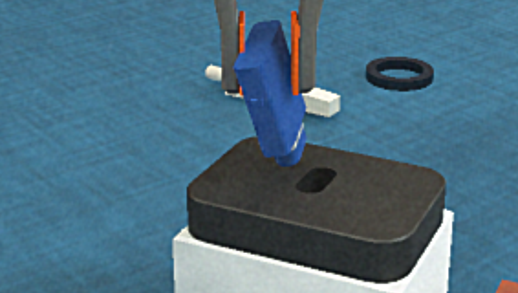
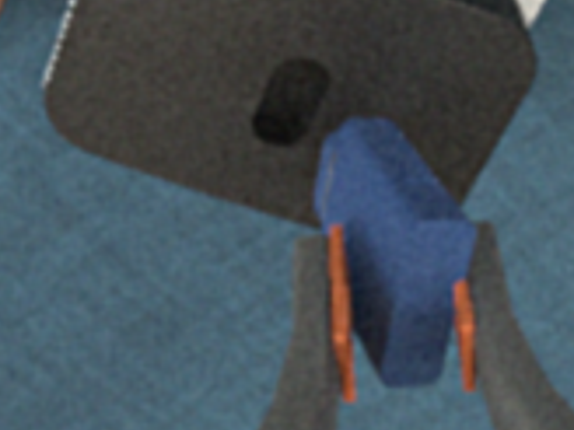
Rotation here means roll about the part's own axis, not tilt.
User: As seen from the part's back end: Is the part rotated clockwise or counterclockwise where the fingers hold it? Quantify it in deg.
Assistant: clockwise, 16°
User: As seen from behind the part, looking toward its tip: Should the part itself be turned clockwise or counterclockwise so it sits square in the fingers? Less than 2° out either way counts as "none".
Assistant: counterclockwise
